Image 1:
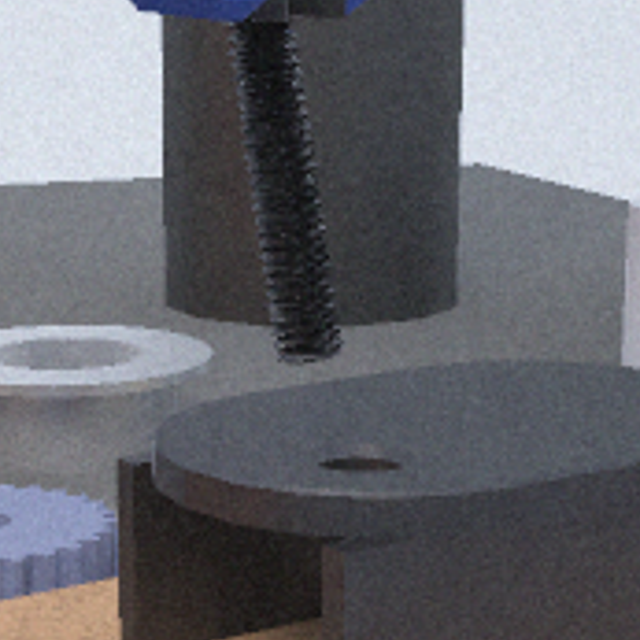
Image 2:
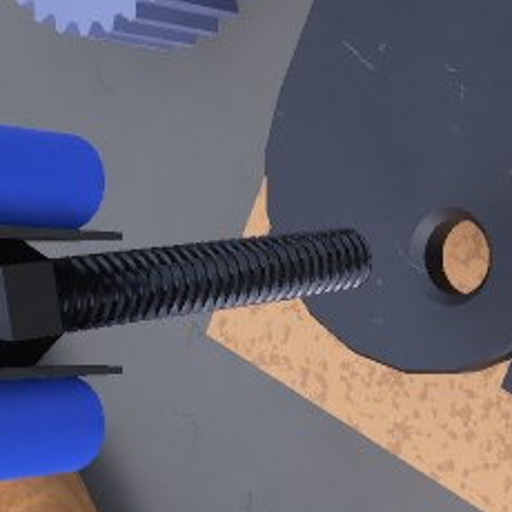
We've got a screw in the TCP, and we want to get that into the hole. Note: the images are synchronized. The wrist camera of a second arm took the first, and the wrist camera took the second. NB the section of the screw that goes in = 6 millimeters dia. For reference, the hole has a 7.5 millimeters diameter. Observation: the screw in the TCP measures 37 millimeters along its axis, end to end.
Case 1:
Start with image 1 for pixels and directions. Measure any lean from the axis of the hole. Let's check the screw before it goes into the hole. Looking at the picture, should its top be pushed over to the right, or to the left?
Right

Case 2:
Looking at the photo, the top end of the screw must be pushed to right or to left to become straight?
right

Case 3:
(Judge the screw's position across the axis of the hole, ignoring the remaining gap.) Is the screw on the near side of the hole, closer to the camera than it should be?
No

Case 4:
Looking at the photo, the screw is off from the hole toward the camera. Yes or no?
No

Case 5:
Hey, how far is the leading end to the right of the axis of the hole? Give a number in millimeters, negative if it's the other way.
-4.4

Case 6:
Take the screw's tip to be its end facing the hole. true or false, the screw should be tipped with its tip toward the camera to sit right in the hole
true

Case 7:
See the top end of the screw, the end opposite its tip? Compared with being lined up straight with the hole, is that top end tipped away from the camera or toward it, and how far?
Toward the camera, 3 degrees.

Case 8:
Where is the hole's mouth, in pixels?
(360, 457)

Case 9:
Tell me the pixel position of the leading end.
(309, 354)

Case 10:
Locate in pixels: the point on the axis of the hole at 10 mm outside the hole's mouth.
(361, 342)

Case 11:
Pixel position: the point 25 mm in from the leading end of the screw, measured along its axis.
(266, 64)

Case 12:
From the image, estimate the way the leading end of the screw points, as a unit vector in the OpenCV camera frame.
[0.17, 0.95, 0.25]

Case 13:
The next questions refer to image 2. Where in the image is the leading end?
(350, 258)

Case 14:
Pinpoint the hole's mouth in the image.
(450, 256)

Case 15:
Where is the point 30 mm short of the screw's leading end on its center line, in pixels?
(53, 296)

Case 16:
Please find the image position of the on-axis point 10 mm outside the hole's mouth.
(382, 255)

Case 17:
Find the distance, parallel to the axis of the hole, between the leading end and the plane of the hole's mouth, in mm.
8.5 mm

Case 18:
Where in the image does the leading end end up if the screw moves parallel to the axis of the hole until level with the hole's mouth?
(408, 259)

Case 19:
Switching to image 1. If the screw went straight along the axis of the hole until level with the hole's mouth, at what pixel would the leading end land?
(309, 450)

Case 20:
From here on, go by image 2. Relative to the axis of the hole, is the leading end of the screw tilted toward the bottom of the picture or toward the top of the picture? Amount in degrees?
Up, 6°

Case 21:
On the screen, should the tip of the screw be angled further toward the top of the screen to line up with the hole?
No

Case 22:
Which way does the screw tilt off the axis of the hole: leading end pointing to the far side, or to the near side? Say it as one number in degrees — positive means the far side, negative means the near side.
-6

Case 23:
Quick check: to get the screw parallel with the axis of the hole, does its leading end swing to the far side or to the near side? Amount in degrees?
Far side, 6°
